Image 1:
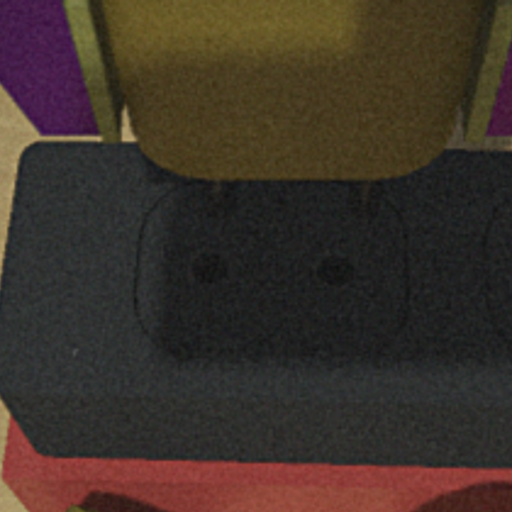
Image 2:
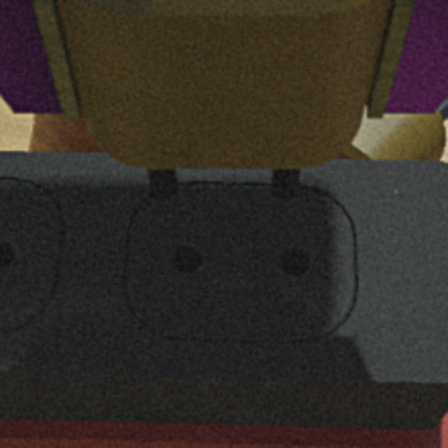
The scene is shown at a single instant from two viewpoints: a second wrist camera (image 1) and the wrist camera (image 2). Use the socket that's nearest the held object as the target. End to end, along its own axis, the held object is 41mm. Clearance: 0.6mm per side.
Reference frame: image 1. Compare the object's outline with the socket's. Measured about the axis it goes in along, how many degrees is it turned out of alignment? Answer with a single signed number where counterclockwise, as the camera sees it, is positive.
+2 degrees
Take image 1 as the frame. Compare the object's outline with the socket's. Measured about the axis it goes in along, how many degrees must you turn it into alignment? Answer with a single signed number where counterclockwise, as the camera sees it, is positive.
-2 degrees
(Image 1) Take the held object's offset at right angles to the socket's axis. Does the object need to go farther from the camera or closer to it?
Farther from the camera, by 2.3 mm.
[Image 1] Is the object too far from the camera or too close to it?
Too close to the camera, by 2.3 mm.
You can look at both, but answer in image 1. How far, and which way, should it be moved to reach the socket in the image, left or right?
3.0 mm left
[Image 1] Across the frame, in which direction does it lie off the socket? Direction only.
right
